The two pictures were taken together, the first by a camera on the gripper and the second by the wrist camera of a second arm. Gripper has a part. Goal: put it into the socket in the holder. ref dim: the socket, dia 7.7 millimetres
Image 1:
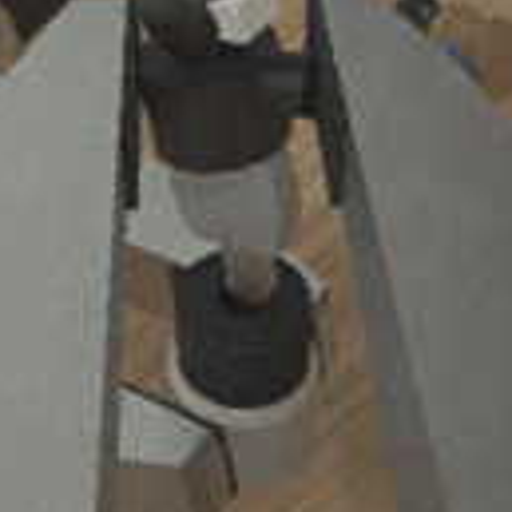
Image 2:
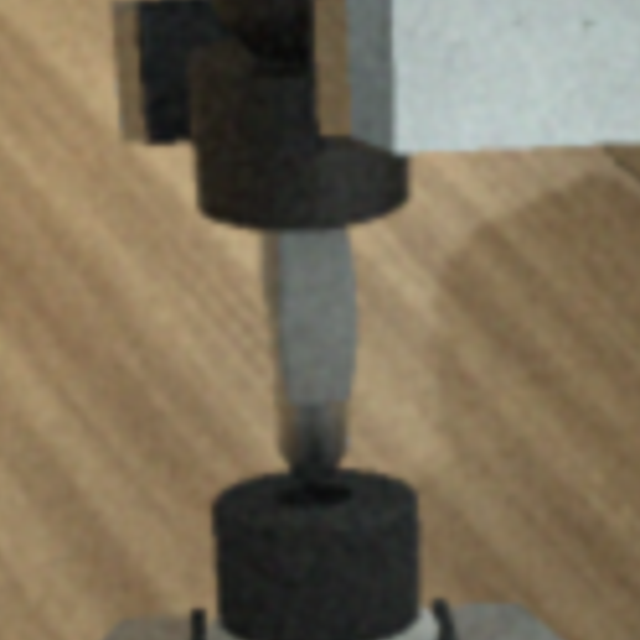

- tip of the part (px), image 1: (256, 297)
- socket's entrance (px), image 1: (242, 295)
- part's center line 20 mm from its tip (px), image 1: (232, 178)
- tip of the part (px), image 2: (314, 475)
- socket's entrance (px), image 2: (314, 495)
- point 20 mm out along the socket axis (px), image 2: (304, 285)
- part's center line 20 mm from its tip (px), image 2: (306, 277)
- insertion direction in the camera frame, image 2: [0.06, 0.96, 0.28]
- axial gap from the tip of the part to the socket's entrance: 1.3 mm
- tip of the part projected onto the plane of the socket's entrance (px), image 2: (315, 488)
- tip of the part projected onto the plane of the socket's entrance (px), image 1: (256, 303)
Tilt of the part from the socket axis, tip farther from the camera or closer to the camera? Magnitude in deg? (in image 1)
6° closer
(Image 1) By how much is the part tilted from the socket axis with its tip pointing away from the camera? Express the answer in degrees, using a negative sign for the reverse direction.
-6
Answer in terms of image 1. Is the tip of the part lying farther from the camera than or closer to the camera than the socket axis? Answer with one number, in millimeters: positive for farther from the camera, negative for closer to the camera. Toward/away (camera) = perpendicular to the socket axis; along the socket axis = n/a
-1.5
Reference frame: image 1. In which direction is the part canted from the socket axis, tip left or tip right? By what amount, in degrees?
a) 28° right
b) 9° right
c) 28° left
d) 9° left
b
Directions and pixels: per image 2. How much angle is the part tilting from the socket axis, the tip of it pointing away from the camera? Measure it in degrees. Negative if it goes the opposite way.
11
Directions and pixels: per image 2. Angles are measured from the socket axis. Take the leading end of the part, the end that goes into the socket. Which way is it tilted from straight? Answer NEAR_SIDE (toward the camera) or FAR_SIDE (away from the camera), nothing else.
FAR_SIDE
